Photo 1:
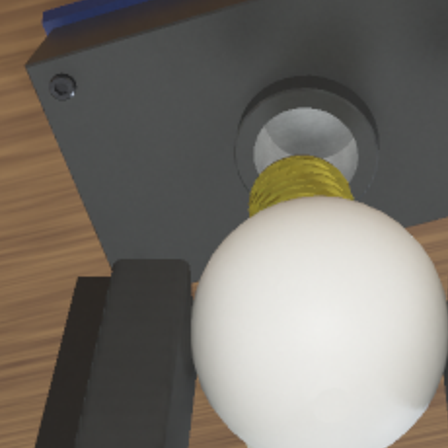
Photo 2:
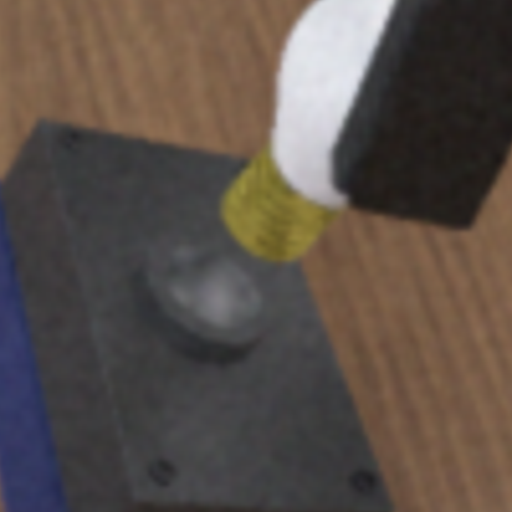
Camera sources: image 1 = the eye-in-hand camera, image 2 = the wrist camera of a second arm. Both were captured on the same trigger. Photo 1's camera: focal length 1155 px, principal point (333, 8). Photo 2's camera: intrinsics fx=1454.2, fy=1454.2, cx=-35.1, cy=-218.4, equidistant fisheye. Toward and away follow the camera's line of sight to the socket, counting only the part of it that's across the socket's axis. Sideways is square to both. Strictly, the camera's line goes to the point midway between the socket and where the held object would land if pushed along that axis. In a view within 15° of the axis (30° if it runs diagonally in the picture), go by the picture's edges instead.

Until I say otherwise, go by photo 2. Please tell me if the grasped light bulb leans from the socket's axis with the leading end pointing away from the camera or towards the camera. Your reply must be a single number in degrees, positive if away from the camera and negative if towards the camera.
6

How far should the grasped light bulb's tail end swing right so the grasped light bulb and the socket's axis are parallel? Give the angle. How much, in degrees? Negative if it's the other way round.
-5

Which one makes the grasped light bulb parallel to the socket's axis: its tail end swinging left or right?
left

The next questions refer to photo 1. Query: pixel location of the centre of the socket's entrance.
(305, 155)

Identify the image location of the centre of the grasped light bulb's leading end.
(299, 200)

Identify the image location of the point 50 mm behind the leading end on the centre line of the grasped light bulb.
(329, 385)

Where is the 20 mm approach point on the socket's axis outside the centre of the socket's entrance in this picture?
(298, 211)

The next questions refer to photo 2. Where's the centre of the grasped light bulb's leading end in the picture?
(262, 223)

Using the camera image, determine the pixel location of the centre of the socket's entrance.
(212, 286)

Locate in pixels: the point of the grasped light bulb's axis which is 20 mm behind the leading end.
(328, 152)

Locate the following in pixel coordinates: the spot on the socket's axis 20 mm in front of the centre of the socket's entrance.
(270, 209)

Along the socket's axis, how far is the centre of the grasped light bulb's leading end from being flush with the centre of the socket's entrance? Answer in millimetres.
16.8 mm

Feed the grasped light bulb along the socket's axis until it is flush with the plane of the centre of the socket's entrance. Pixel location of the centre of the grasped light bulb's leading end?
(214, 287)

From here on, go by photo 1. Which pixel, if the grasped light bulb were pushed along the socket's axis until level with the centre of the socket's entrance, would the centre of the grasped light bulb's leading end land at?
(305, 154)
